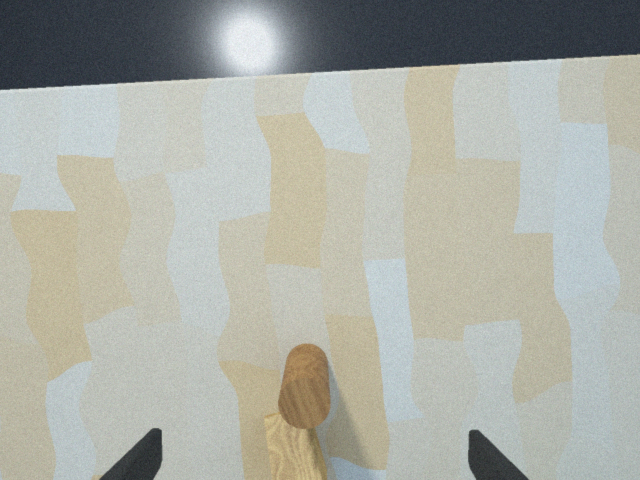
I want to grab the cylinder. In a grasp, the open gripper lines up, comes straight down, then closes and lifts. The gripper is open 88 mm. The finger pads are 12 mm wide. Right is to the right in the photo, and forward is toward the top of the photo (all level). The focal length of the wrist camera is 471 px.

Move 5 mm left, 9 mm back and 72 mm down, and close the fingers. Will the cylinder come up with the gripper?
No

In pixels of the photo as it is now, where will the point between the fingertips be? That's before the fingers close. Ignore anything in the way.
(304, 381)

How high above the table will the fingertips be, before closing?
56 mm

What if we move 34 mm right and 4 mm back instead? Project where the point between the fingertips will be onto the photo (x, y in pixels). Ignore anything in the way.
(432, 458)

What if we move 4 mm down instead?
(315, 438)

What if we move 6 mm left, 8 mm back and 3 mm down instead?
(295, 467)
